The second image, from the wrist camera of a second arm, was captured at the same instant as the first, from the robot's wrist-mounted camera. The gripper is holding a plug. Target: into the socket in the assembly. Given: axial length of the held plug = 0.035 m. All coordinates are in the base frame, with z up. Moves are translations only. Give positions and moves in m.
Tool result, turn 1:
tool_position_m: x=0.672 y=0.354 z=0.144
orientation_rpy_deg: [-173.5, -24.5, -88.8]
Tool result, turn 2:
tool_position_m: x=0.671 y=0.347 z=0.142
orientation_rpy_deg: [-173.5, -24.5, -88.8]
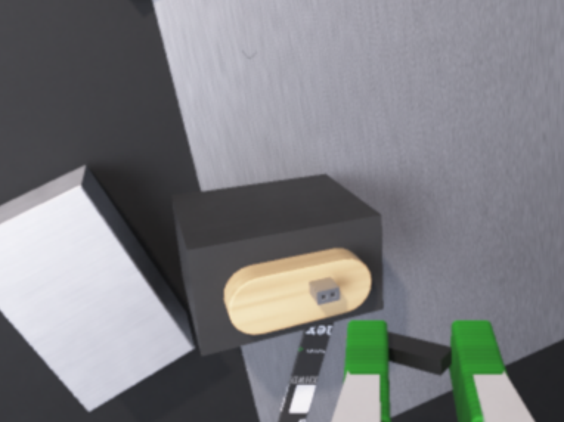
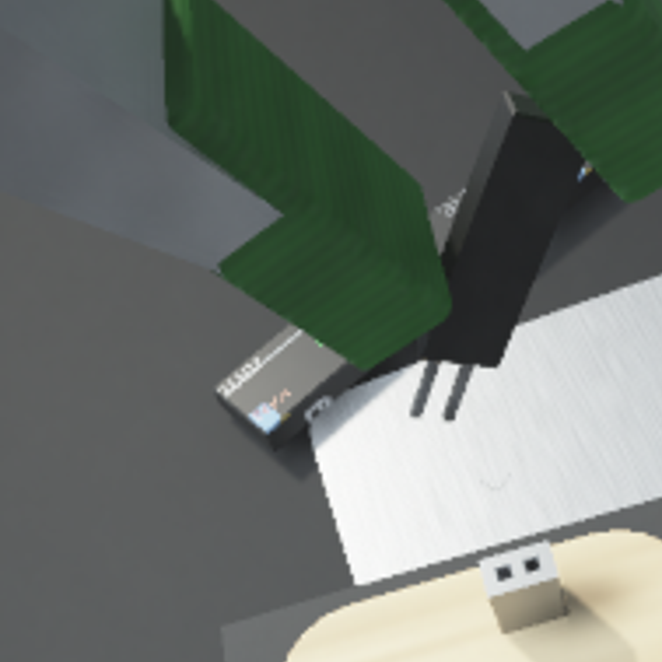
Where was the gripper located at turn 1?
x=0.672 y=0.354 z=0.144
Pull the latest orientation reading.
[-173.5, -24.5, -88.8]
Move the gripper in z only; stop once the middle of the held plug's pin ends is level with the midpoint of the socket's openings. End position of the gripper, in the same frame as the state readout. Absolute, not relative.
x=0.671 y=0.347 z=0.113
